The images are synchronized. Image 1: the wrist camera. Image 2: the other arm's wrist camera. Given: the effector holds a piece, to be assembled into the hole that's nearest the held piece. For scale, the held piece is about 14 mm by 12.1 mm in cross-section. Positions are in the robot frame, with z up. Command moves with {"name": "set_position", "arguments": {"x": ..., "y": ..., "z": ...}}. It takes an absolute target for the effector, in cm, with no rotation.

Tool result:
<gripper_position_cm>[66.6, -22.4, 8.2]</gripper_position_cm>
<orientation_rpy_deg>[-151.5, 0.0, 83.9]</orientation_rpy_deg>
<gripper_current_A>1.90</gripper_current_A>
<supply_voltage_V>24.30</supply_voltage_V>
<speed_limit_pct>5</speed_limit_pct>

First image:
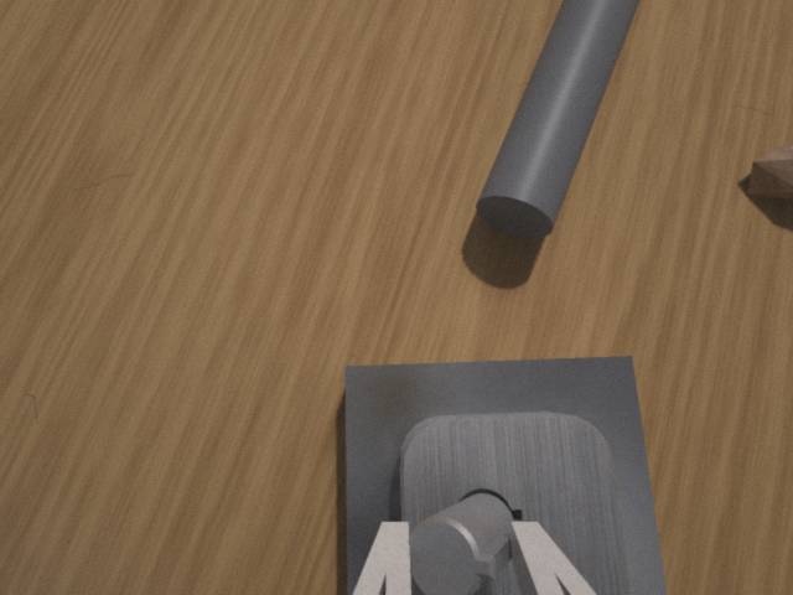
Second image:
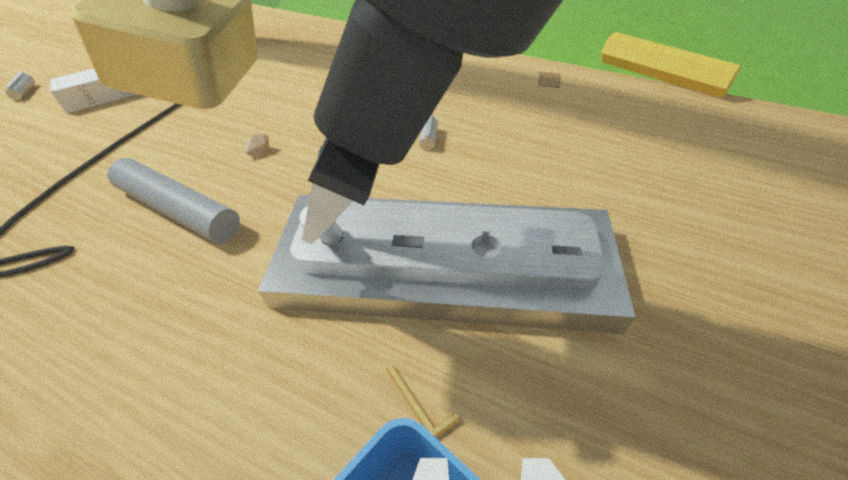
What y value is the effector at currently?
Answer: -22.4 cm
